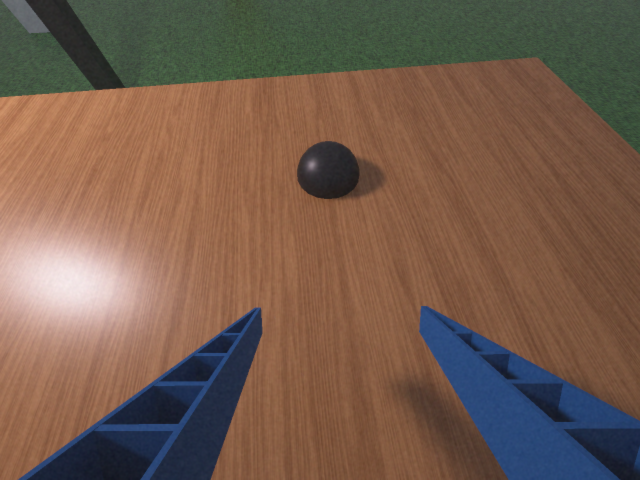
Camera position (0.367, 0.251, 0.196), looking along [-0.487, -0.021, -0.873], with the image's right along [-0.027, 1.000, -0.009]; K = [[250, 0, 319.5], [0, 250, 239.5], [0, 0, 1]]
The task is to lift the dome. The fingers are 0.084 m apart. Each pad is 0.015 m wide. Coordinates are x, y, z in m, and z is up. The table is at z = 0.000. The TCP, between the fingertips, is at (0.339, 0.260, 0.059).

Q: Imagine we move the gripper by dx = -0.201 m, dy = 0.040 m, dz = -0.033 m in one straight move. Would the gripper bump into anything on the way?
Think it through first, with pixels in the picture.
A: Path of the gripper's tip: (340, 319) to (375, 127)
Height above the table: 0.059 m to 0.026 m
After 0.159 m, a finger hits the dome at (324, 162).
Answer: Yes.

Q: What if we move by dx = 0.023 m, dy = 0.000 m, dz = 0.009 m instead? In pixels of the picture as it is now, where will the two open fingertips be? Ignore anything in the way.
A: (251, 367) and (436, 366)

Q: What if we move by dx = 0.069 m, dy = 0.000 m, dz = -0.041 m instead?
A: (260, 467) and (415, 466)

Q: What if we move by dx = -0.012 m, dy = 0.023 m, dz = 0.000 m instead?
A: (305, 299) and (458, 298)

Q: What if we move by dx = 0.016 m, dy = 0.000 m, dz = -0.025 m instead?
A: (267, 356) and (409, 355)

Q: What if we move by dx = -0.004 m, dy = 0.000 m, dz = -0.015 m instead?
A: (268, 318) and (410, 317)

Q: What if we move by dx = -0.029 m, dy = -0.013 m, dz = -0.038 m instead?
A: (260, 289) and (376, 288)

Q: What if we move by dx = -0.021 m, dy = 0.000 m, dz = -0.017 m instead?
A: (272, 291) and (405, 290)

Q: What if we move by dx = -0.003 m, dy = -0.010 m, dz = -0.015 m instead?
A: (251, 319) and (393, 318)
